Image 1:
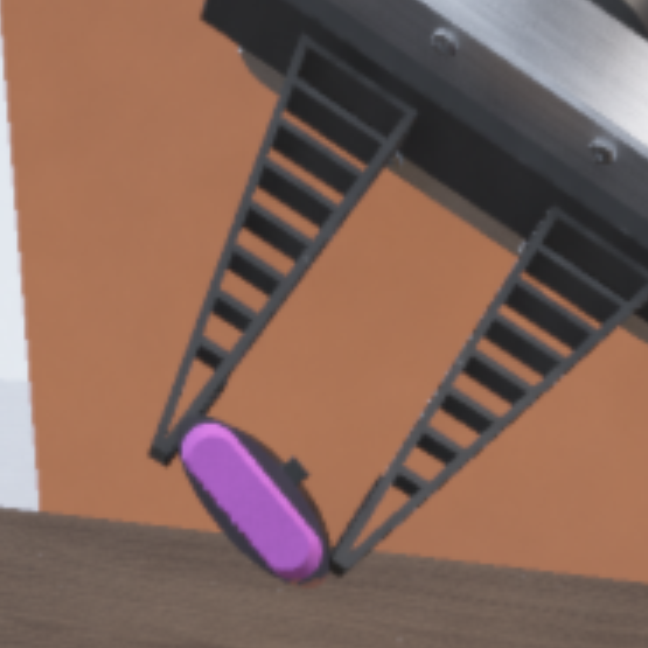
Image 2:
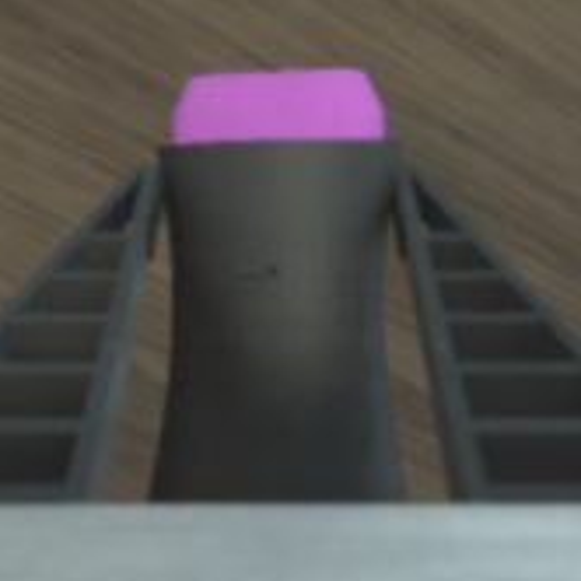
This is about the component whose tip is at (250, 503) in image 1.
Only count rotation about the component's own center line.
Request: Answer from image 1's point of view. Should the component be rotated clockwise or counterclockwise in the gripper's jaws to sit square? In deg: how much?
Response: counterclockwise, 17.9°
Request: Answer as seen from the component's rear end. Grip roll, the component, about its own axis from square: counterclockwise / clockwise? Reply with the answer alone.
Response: counterclockwise
